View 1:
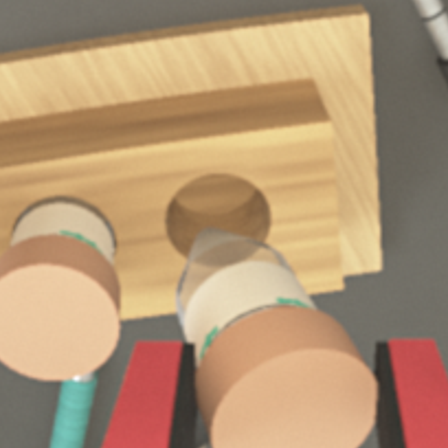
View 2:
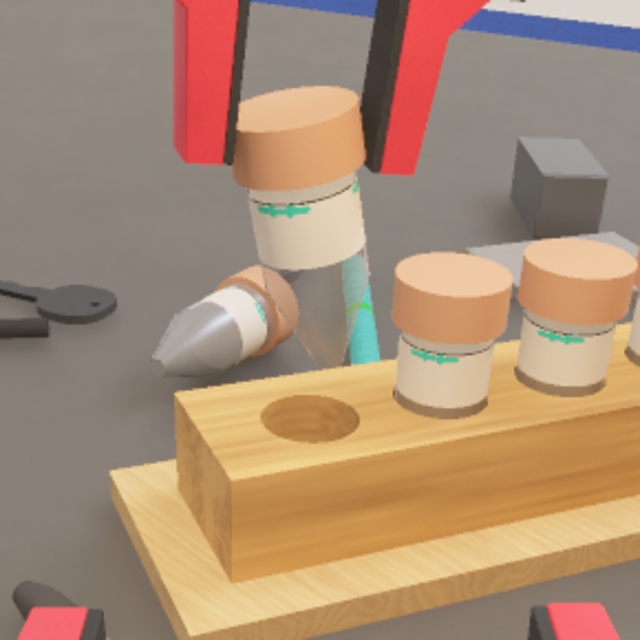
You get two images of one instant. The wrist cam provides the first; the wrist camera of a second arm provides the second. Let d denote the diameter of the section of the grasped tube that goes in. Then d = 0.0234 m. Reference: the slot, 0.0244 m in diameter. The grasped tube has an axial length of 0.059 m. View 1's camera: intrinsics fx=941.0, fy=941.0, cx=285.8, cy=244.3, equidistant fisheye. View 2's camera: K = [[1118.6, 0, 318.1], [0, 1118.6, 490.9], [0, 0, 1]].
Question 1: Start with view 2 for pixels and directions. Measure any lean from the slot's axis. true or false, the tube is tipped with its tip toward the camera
false
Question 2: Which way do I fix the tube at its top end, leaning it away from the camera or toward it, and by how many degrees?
Away from the camera, 3°
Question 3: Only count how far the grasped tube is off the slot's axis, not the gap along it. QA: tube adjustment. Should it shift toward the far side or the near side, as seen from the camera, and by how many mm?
Far side, 4.0 mm
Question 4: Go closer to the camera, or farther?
Farther.
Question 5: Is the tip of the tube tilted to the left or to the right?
The tip is tilted to the right.
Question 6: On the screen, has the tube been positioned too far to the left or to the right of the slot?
It has been positioned too far to the right.
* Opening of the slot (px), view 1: [218, 221]
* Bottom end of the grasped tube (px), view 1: [209, 239]
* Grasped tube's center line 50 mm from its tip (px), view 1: [280, 385]
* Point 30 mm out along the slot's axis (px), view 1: [226, 292]
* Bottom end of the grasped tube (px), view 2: [330, 363]
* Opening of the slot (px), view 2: [310, 418]
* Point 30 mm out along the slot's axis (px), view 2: [314, 303]
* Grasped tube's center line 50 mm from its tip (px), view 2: [296, 152]
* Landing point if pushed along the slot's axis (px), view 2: [327, 426]
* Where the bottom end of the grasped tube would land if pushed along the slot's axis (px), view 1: [205, 202]
